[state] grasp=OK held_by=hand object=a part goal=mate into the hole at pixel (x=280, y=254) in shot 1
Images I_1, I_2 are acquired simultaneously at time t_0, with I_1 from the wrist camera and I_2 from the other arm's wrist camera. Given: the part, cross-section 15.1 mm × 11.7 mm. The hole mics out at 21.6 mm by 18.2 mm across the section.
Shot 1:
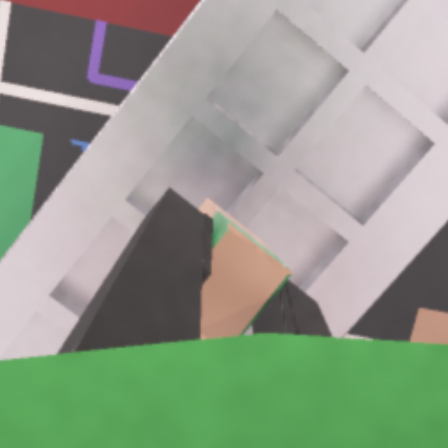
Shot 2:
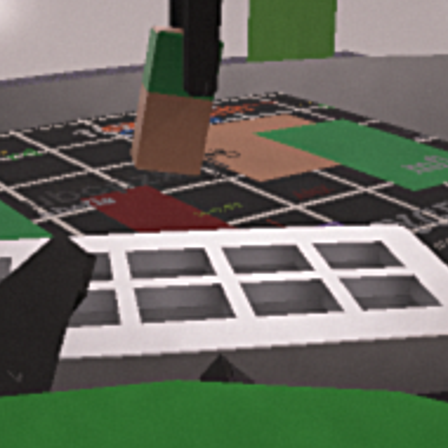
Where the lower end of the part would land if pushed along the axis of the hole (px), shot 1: (208, 213)
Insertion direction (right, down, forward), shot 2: [0.00, 0.88, 0.47]
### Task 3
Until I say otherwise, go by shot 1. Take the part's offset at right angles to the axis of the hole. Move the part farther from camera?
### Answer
Yes
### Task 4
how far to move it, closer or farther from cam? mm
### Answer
farther, 10.0 mm
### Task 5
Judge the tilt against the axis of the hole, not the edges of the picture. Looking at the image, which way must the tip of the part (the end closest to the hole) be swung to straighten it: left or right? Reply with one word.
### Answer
right
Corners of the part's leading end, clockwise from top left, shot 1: (207, 202), (255, 239), (205, 301), (157, 265)
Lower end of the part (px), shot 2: (164, 166)
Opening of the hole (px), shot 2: (183, 302)
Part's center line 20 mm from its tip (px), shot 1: (218, 274)
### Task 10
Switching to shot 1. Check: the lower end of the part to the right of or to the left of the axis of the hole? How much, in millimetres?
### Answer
Left, 13.7 mm
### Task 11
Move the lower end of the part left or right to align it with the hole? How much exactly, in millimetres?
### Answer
Right, 13.7 mm
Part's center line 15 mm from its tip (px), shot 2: (174, 104)
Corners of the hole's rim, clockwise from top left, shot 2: (133, 287), (221, 283), (237, 318), (141, 323)
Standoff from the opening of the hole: 27.8 mm
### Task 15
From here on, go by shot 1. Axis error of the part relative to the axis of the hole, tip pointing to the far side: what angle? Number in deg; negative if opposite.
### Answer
6
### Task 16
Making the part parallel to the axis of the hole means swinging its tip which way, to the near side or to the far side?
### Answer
Near side
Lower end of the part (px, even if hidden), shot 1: (206, 252)
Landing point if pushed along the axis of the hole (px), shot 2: (163, 272)
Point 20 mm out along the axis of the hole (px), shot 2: (184, 221)
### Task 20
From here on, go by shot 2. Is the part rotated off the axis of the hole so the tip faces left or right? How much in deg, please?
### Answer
Left, 9°
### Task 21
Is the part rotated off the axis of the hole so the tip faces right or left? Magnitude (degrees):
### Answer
Left, 9°
